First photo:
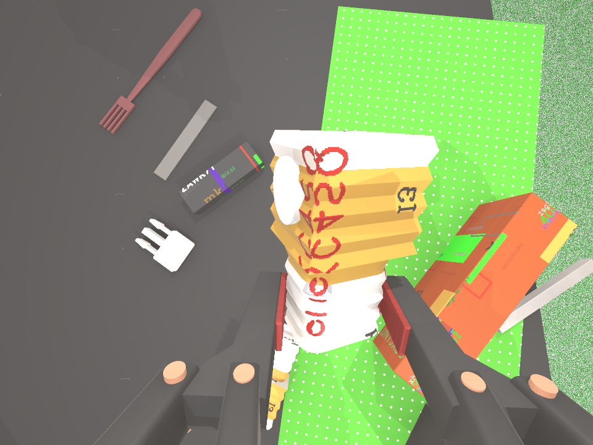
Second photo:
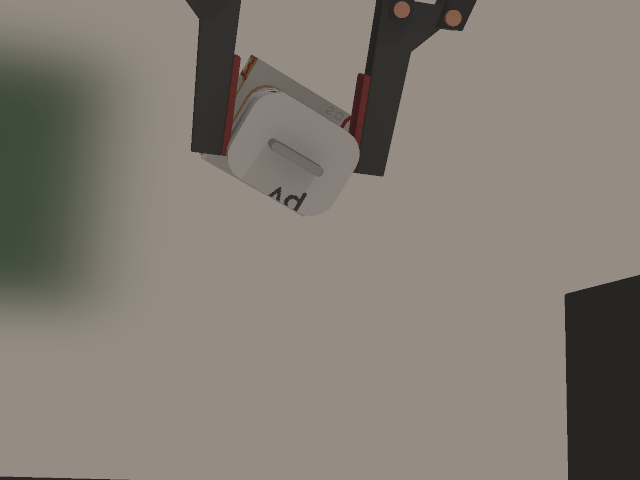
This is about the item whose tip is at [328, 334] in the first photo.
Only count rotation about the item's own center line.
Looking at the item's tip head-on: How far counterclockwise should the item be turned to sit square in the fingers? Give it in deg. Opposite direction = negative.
23
